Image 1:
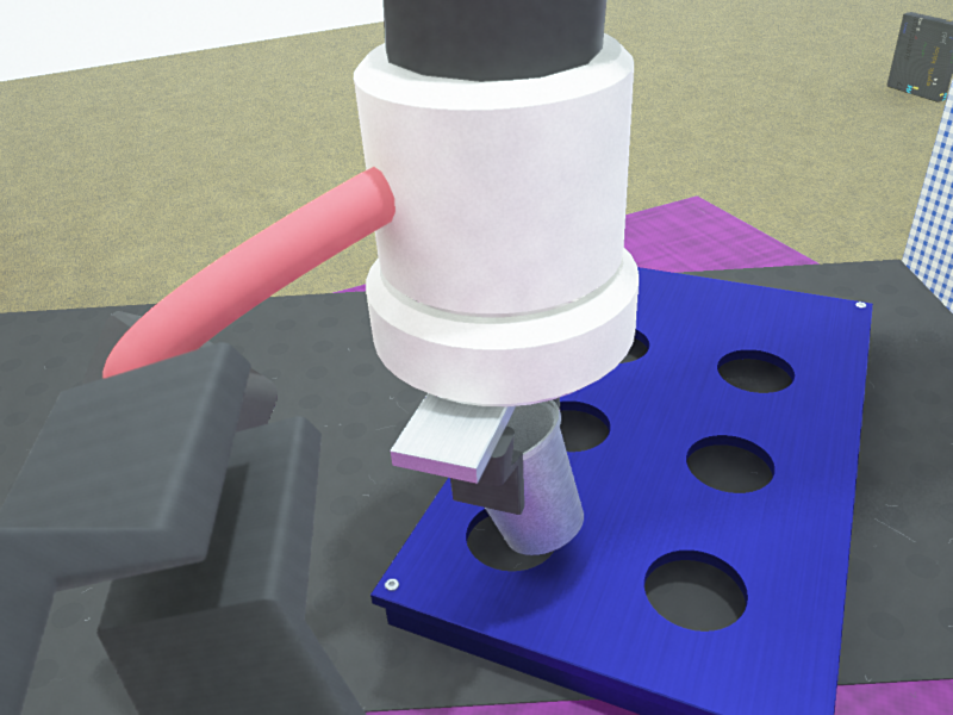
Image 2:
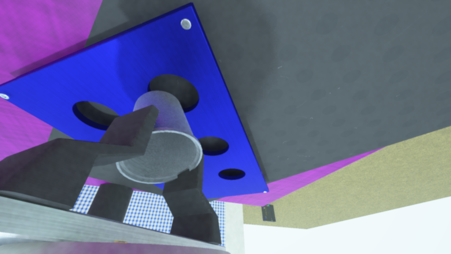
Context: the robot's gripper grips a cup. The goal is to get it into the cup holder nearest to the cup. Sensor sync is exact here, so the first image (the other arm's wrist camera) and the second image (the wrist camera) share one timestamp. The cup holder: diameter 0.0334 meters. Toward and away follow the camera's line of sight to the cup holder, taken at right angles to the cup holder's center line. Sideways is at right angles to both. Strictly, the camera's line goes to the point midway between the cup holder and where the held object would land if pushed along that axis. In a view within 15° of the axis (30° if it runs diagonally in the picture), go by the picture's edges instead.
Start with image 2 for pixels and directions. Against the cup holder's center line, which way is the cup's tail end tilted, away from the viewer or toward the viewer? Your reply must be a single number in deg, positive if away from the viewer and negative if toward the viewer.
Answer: -15
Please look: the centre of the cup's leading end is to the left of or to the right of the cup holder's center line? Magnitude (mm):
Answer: left, 6.3 mm
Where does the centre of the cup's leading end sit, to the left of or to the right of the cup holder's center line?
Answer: left
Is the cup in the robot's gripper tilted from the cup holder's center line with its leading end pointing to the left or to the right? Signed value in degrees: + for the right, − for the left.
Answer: -13
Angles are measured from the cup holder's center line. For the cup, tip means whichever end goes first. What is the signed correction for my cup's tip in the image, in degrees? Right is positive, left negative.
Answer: 13°
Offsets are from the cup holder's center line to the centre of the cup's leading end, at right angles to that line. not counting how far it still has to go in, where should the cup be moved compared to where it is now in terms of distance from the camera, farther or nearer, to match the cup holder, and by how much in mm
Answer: nearer, 9.9 mm
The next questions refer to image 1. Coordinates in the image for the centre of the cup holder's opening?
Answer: (512, 534)
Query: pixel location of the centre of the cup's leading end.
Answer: (544, 525)
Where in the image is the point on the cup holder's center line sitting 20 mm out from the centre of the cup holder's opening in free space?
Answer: (510, 494)
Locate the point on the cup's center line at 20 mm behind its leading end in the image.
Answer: (525, 481)
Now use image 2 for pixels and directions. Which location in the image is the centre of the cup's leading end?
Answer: (158, 109)
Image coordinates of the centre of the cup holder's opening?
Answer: (173, 96)
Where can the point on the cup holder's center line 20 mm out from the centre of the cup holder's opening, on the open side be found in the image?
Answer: (167, 118)
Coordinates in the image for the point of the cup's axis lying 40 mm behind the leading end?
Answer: (162, 156)
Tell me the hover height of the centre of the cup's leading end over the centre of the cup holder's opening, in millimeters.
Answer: 6.9 mm
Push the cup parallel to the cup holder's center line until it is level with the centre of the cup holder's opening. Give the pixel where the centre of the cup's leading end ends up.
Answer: (161, 102)
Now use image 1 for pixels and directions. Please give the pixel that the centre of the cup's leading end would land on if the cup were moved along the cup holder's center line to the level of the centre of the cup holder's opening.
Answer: (544, 538)
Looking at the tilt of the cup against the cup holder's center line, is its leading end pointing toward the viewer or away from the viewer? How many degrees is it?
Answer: toward, 7 deg
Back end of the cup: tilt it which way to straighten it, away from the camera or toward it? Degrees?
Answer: Toward the camera, 7°
